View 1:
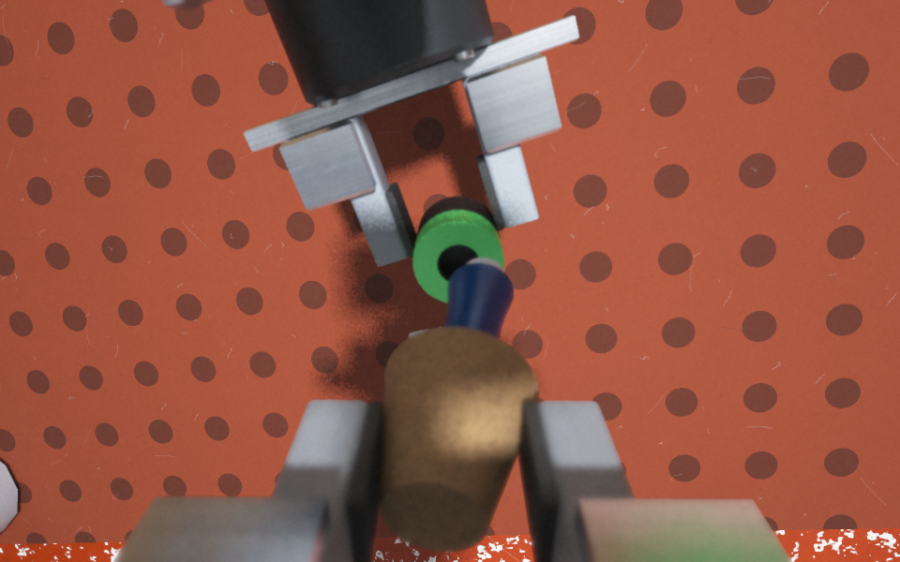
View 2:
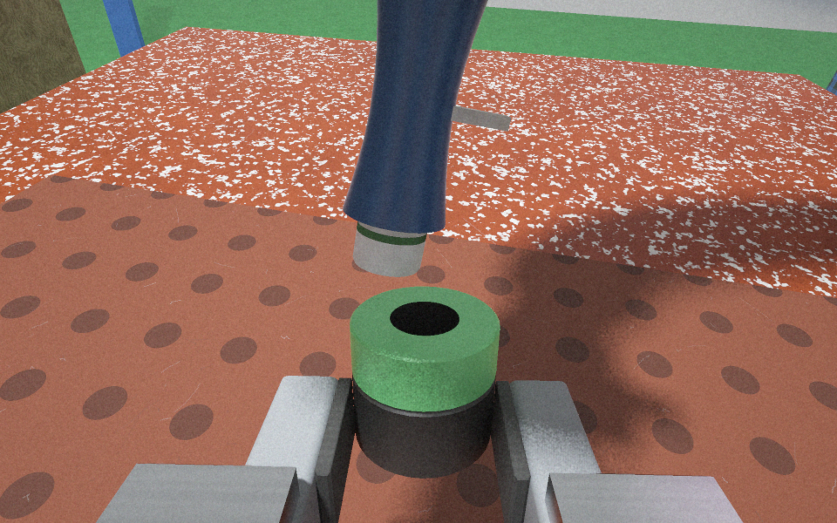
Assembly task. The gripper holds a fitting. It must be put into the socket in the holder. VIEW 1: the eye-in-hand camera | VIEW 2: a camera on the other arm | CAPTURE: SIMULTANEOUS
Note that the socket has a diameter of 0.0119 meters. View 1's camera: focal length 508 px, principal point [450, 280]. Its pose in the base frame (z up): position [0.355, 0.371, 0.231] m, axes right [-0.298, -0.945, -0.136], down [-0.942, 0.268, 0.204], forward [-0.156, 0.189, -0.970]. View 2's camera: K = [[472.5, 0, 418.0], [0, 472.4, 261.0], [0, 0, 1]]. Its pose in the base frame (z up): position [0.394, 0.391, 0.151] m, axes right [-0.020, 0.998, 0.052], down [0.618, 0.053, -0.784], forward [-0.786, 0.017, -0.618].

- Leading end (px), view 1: [483, 275]
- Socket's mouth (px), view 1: [458, 264]
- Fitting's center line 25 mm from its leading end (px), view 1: [471, 332]
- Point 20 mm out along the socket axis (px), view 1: [459, 298]
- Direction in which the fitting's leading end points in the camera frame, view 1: [0.16, -0.50, 0.85]
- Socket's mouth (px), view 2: [424, 317]
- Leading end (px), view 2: [386, 263]
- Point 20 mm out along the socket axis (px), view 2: [426, 203]
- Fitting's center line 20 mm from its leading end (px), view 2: [407, 140]
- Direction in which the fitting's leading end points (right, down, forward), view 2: [-0.18, 0.92, 0.35]
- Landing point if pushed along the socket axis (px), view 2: [387, 314]
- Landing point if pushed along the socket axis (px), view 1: [481, 260]

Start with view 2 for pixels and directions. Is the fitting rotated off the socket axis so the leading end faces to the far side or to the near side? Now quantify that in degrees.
1° to the near side

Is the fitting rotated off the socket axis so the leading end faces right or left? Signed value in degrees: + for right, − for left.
-10

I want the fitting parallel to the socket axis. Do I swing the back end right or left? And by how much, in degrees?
10° left

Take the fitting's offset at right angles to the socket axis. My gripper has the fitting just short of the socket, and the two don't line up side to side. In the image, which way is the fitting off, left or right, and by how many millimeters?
Left, 6.4 mm

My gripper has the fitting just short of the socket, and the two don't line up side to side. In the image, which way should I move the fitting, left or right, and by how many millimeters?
Right, 6.4 mm

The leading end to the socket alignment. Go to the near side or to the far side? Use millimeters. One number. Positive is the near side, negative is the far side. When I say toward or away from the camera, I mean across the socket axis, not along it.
1.2

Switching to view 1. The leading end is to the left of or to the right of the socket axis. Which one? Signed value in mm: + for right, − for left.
6.5

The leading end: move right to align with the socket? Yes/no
No
